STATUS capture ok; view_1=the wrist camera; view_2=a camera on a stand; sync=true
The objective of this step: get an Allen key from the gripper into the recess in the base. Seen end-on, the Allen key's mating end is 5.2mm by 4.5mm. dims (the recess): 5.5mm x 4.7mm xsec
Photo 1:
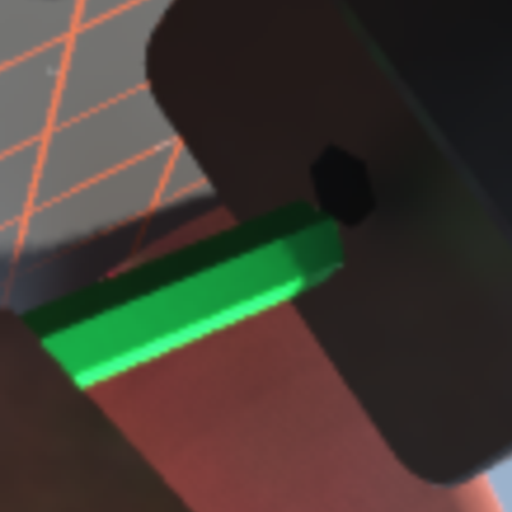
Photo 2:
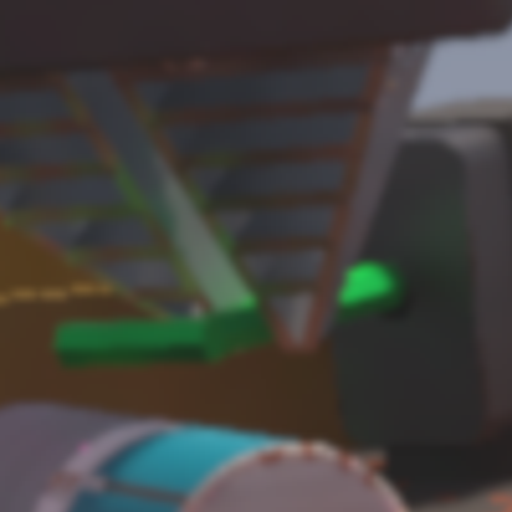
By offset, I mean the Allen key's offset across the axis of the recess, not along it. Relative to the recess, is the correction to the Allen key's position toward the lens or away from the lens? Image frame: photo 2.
Away from the lens

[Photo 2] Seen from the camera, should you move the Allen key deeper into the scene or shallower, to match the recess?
Deeper

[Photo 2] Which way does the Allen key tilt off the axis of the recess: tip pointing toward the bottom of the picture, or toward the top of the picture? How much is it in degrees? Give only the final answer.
0 degrees

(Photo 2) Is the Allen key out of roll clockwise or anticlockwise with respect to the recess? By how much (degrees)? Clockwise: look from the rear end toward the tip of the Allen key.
Anticlockwise, 1 degree

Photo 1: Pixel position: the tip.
[316, 238]

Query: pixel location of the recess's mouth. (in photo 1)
[341, 186]

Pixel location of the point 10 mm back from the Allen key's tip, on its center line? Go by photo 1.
[186, 293]

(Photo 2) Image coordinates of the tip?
[386, 284]

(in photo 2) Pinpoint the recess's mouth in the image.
[392, 300]

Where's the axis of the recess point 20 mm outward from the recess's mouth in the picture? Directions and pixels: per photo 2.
[306, 324]

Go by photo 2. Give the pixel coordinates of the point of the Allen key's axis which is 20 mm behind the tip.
[300, 309]

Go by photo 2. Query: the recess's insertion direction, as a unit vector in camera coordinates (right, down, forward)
[0.63, -0.11, 0.77]

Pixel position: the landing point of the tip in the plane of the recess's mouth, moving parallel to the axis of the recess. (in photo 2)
[399, 281]

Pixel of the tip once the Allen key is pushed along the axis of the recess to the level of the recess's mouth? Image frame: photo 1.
[352, 222]
